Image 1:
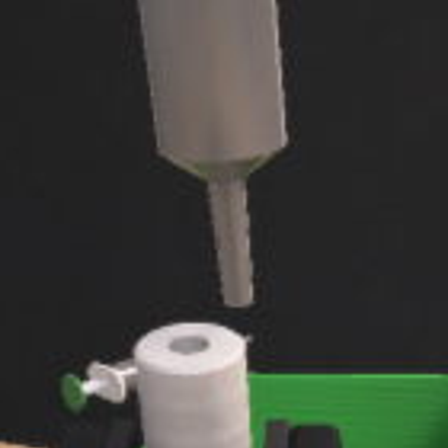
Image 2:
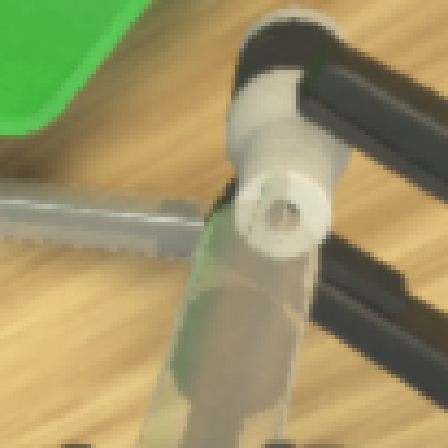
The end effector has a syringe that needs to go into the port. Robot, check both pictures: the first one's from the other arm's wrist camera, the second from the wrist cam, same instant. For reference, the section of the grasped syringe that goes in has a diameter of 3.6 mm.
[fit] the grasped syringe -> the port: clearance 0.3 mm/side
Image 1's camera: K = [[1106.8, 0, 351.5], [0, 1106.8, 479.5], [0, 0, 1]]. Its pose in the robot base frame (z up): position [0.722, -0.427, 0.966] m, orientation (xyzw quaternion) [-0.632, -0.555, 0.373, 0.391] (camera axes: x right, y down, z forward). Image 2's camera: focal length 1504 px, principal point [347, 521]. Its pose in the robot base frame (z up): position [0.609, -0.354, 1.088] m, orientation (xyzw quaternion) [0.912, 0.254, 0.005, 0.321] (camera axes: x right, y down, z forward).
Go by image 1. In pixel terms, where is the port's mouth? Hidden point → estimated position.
[188, 345]
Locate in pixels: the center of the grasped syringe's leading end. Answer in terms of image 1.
[238, 302]
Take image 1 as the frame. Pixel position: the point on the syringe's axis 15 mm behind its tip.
[223, 151]
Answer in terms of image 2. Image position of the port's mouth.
[282, 217]
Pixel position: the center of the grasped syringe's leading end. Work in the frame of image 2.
[278, 181]
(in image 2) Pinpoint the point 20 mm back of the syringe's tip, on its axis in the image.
[253, 275]
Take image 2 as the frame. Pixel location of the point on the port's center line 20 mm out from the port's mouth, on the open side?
[273, 311]
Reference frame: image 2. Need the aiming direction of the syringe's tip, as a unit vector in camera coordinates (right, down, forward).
[0.09, -0.64, 0.76]
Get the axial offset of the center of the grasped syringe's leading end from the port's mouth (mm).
3
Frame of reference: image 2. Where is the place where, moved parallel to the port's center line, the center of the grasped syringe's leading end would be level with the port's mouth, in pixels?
[279, 168]
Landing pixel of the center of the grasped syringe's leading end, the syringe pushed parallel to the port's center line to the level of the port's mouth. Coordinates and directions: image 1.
[240, 329]
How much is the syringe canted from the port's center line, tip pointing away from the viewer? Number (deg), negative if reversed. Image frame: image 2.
-1
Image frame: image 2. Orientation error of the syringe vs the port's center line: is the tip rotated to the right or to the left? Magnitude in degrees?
4 degrees right
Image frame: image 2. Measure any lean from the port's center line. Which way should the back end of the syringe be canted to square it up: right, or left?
It should be canted right.
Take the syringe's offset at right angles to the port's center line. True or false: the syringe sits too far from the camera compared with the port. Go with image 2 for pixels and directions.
False
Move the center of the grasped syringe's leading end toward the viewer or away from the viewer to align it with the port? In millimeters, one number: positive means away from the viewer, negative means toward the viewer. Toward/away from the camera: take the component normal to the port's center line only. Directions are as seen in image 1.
-3
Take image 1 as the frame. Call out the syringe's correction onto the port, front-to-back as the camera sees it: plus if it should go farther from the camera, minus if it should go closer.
-3 mm
